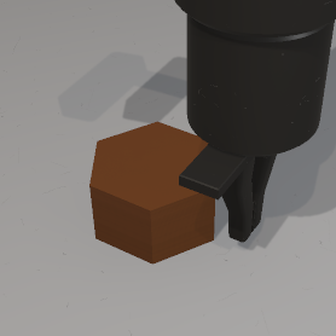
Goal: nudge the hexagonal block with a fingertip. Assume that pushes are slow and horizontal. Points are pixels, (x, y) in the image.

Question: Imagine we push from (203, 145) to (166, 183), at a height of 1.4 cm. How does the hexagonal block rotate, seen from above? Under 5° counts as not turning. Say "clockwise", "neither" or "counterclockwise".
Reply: neither
